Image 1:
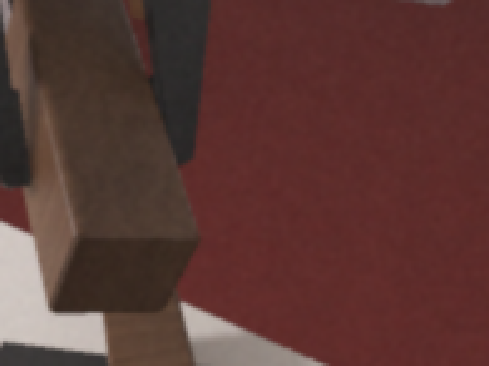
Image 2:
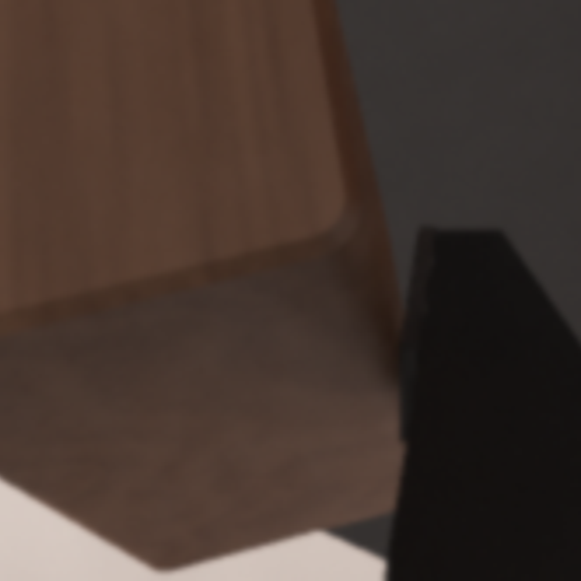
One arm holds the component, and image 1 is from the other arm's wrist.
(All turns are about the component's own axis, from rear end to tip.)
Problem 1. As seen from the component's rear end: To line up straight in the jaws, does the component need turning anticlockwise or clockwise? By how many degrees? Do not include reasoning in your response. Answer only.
14° clockwise

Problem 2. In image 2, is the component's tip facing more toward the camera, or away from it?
Away
